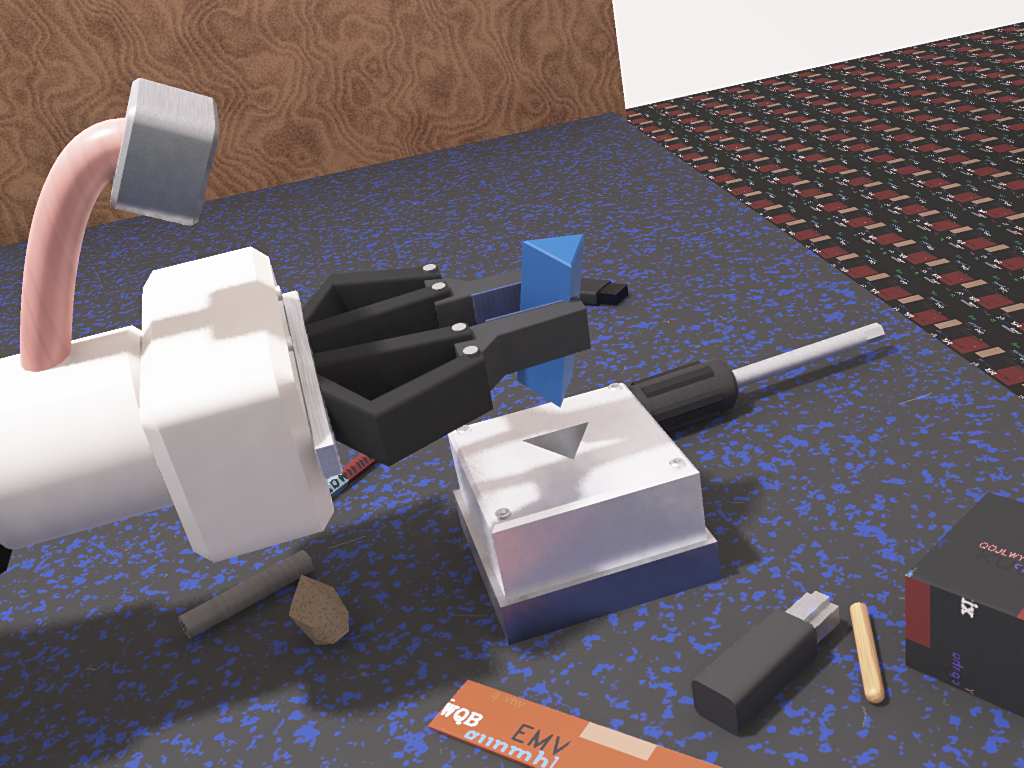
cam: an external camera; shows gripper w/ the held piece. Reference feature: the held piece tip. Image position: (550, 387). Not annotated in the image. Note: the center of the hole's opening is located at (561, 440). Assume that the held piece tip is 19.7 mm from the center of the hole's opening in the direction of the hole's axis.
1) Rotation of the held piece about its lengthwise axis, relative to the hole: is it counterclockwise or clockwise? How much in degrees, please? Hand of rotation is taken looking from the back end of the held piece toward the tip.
0.2° counterclockwise

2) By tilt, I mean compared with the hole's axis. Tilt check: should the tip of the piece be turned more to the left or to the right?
right

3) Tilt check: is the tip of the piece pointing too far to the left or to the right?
left

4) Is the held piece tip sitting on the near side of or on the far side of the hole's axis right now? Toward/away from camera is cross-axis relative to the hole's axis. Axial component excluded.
far side

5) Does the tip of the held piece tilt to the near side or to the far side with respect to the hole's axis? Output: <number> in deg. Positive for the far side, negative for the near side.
12.8

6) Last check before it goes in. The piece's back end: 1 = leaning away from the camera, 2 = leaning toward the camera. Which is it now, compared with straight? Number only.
2

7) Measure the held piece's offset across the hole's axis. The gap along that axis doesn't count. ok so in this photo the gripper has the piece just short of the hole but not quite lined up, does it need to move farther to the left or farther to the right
farther to the right

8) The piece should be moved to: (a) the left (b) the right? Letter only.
b
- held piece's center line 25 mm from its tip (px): (553, 330)
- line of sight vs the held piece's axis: 51.0°
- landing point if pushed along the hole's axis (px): (558, 435)
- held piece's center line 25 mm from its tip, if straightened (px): (538, 324)
